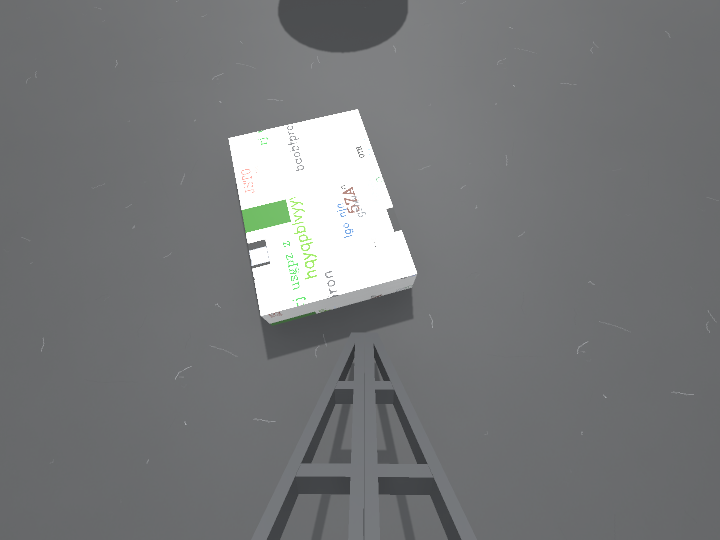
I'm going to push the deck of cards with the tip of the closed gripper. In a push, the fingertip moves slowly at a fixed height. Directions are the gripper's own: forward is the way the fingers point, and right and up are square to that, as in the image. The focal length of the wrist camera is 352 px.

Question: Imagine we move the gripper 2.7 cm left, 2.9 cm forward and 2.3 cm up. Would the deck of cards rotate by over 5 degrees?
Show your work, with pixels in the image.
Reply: The push goes from [364, 338] to [298, 247].
In the image, it goes mostly up.
The center of mass is at [317, 210].
The push's line passes left of the center of mass.
Pushing up, left of the center of mass, turns it clockwise.
Answer: Yes
